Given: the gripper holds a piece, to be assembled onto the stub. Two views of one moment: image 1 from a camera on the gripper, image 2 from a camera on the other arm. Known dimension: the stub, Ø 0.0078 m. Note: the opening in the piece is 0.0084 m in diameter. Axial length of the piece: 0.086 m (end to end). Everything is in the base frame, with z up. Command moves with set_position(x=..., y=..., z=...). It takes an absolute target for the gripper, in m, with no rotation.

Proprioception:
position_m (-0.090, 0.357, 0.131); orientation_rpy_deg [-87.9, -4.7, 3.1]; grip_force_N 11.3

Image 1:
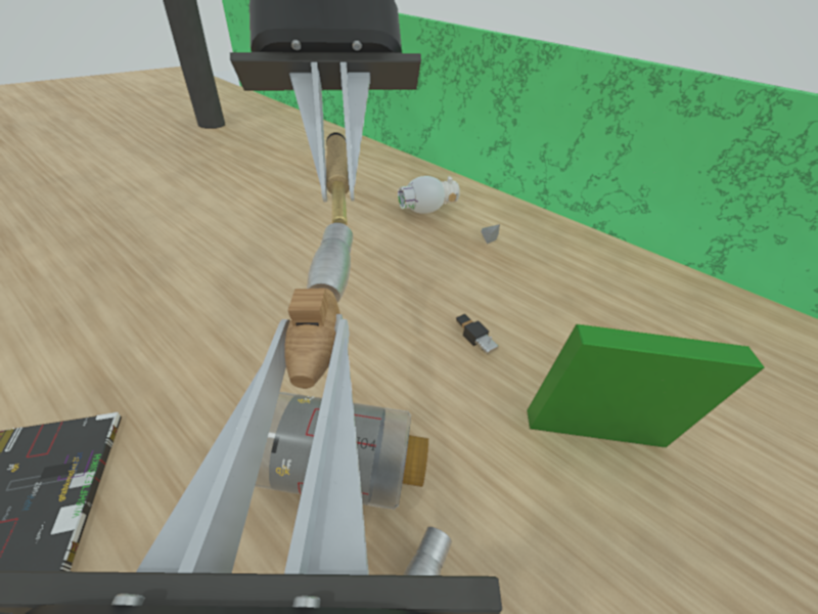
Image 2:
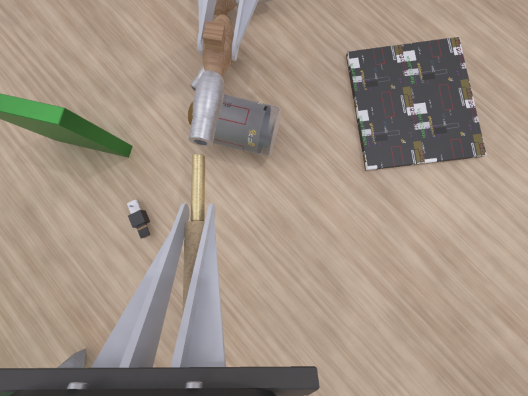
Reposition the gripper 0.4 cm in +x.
set_position(x=-0.086, y=0.357, z=0.131)
